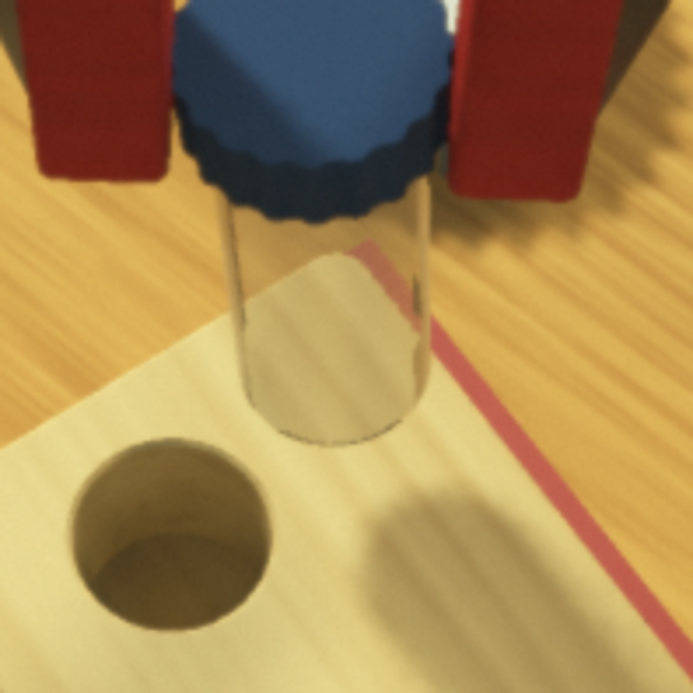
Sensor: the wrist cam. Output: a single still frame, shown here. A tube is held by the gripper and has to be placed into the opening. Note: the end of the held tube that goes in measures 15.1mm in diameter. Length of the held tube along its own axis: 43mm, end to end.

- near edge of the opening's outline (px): (169, 629)
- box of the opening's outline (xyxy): [71, 443, 272, 629]
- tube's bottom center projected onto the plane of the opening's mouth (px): (329, 439)

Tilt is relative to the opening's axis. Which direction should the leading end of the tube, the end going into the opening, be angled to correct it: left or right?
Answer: left
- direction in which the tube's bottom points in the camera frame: [0.08, 0.51, 0.86]
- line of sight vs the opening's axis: 23°
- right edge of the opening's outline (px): (272, 536)
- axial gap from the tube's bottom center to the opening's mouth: 13.8 mm

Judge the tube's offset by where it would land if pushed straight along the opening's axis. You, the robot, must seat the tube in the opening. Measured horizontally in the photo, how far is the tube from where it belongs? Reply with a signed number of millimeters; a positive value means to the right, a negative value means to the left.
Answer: +12.7 mm
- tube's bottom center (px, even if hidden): (334, 366)

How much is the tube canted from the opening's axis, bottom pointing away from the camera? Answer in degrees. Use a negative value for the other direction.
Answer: -3

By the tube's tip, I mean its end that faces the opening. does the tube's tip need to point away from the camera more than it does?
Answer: yes

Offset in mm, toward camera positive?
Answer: -8.6 mm

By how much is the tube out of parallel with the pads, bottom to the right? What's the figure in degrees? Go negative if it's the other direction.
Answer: 4
